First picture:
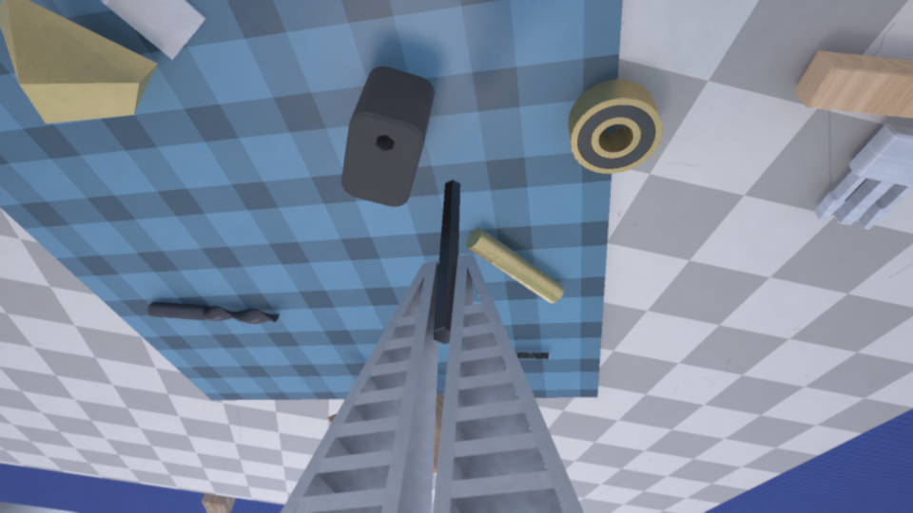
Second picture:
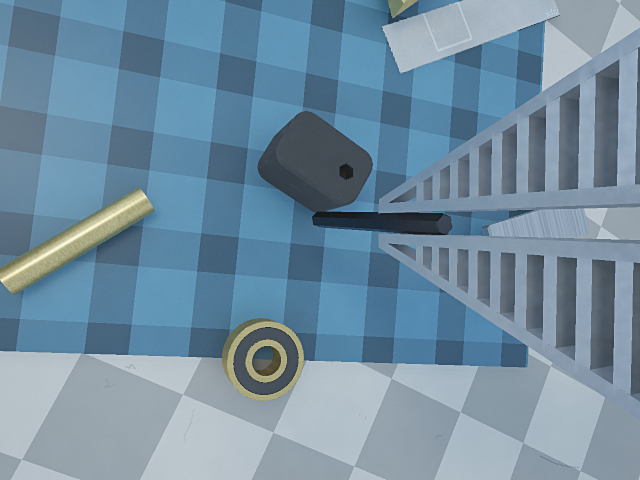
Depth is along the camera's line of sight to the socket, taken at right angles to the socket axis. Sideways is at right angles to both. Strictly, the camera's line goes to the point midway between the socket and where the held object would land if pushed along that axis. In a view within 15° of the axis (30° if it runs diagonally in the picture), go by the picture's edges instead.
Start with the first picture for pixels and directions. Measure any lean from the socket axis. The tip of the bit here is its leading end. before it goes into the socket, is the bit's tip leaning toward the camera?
no
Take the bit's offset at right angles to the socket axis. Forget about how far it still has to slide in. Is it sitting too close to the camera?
No
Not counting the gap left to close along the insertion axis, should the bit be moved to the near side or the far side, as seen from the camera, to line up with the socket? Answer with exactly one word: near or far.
near
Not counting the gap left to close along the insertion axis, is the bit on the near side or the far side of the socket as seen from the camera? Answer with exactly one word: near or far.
far
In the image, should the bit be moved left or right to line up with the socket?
Left
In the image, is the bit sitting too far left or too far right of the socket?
Right
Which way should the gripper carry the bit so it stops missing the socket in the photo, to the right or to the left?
It should carry it to the left.
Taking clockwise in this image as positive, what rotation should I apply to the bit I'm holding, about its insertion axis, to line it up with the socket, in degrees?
+15.1°
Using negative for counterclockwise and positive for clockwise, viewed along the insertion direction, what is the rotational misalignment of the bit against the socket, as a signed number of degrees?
-15.1°
